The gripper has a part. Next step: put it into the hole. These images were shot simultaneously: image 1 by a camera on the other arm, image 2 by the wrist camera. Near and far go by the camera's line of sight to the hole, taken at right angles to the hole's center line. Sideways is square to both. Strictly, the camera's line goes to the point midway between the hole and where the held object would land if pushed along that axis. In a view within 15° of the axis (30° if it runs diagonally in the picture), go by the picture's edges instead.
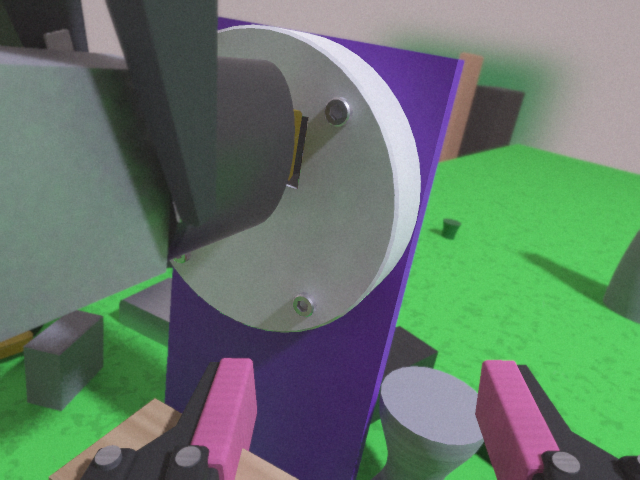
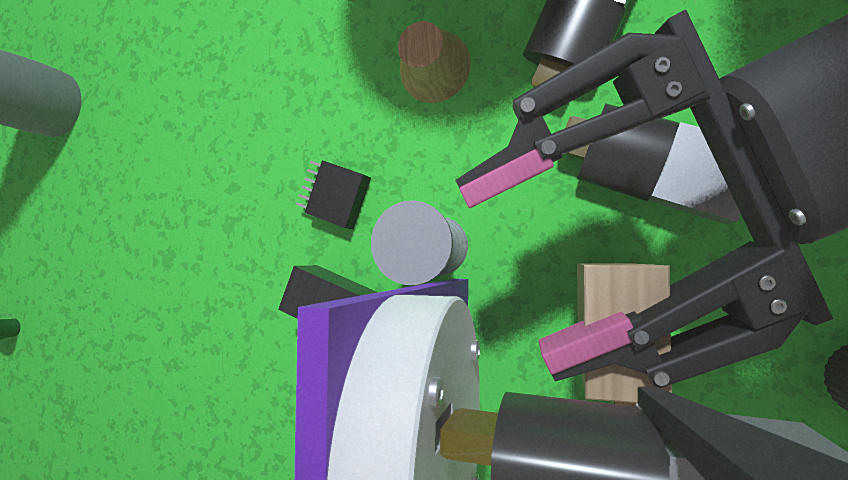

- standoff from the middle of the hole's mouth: 1.4 mm
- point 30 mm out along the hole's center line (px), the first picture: (214, 167)
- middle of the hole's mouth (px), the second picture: (444, 425)
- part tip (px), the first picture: (287, 142)
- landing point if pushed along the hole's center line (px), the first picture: (290, 141)
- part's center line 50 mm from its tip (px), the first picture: (125, 170)
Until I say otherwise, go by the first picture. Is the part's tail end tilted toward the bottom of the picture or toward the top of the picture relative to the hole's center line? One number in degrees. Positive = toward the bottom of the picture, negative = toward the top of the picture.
-0.6
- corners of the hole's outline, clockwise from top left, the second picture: (452, 401), (452, 427), (435, 454), (435, 423)
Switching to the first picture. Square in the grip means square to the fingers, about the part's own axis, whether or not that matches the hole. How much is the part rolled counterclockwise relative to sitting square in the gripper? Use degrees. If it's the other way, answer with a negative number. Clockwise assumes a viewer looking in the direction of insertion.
-2.9
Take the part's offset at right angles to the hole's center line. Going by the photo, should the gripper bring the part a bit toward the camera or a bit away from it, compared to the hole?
A bit away from the camera, 0.6 mm.
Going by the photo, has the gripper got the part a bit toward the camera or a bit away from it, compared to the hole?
A bit toward the camera, 0.6 mm.
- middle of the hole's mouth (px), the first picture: (290, 150)
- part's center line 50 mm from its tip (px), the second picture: (667, 462)
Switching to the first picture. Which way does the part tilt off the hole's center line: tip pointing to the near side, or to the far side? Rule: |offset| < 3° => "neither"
neither
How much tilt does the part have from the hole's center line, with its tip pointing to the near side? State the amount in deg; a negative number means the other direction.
+1.4
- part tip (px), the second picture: (447, 430)
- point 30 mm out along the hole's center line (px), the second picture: (566, 439)
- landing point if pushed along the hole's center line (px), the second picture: (442, 430)
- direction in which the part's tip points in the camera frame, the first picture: [0.48, -0.25, 0.84]
